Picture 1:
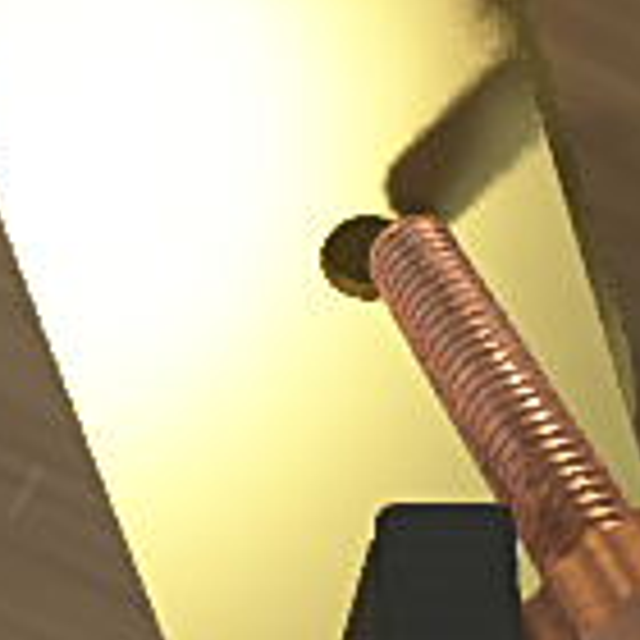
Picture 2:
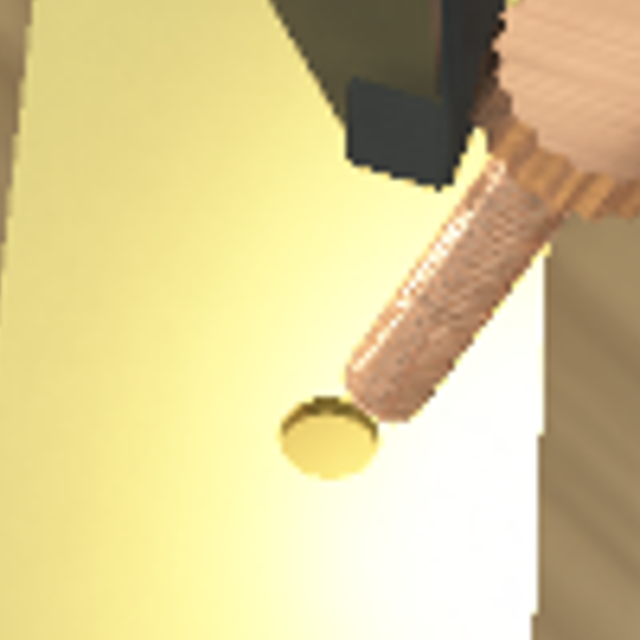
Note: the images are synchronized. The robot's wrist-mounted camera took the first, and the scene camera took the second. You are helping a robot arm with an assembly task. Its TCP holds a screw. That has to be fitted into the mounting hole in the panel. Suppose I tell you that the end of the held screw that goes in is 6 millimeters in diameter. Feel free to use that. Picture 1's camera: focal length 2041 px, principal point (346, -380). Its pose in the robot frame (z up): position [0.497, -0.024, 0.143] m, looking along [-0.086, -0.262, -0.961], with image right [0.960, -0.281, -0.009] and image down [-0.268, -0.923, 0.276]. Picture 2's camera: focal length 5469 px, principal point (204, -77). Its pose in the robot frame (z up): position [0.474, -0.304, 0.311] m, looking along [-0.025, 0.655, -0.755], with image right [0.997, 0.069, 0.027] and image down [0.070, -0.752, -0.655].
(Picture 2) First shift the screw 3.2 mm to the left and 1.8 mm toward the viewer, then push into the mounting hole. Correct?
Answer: Not yet. Swing the screw's back end 17.5 deg to the left and 4.7 deg away from the viewer, pivoting on its tip. Then make that move, and push it straight in.

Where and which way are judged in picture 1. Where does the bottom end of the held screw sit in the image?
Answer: (410, 254)

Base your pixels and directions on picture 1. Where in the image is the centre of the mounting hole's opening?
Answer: (369, 258)

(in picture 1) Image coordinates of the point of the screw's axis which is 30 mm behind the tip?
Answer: (609, 579)

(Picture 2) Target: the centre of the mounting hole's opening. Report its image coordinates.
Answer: (329, 437)

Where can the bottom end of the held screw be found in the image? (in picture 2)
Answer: (384, 385)

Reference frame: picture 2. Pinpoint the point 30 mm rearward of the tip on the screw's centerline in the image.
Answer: (558, 146)

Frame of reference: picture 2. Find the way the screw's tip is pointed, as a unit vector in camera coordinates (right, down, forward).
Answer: [-0.32, 0.54, 0.78]

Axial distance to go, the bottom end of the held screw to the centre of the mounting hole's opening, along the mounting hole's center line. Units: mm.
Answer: 3.6 mm

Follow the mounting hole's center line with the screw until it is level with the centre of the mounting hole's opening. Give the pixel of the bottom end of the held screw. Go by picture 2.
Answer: (381, 418)

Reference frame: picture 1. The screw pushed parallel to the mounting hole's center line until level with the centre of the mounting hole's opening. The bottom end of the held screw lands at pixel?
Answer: (409, 222)
